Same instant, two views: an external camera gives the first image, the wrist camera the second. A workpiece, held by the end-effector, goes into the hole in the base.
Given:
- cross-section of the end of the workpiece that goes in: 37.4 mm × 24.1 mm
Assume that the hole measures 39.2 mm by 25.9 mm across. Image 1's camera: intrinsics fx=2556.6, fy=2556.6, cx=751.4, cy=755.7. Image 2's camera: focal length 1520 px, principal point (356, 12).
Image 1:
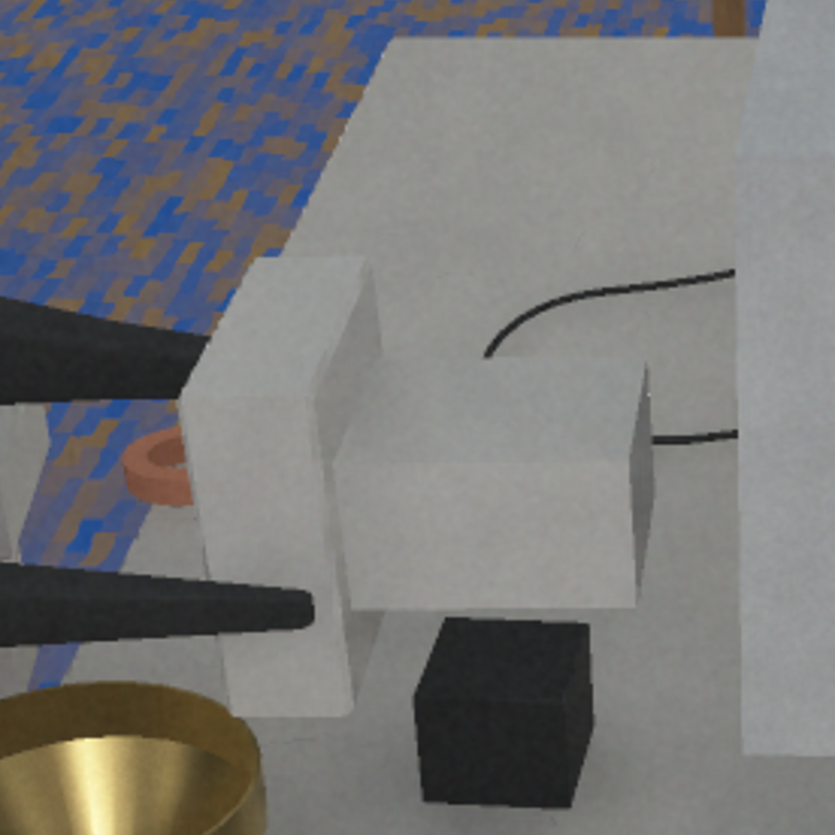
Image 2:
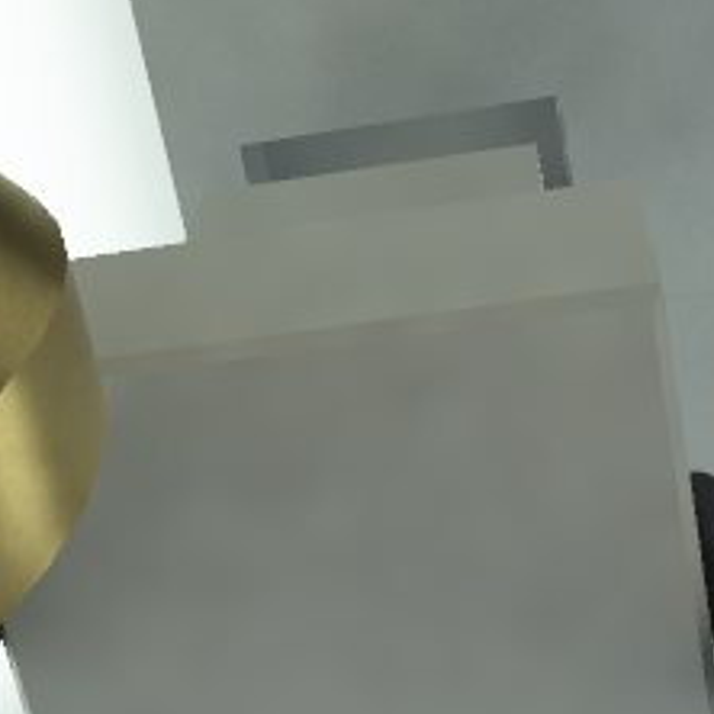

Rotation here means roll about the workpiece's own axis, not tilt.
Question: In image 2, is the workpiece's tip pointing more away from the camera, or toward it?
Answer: away
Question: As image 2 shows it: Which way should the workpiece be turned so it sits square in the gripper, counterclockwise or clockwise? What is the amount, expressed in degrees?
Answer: clockwise, 11°
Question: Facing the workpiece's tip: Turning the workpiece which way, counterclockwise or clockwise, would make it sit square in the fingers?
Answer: counterclockwise
